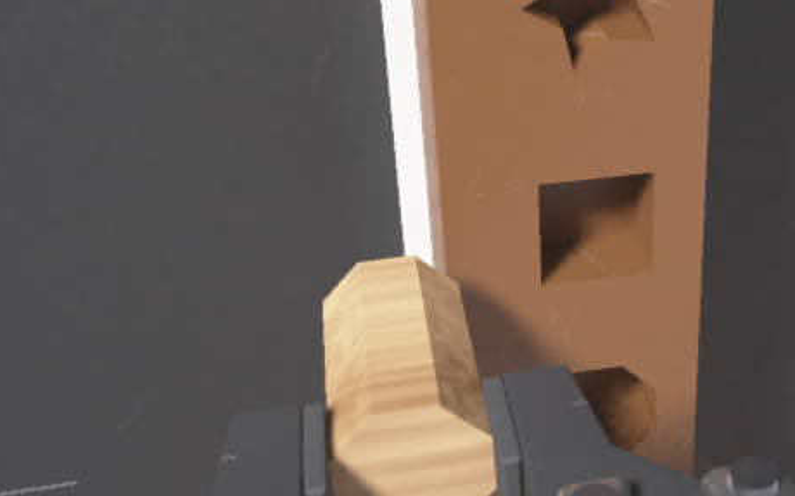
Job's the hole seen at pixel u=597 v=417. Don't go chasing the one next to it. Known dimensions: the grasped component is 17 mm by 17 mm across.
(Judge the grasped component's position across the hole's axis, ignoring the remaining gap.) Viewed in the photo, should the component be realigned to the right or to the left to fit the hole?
Right
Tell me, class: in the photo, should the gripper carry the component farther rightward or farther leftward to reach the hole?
It should carry it farther rightward.
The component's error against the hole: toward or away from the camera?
Toward
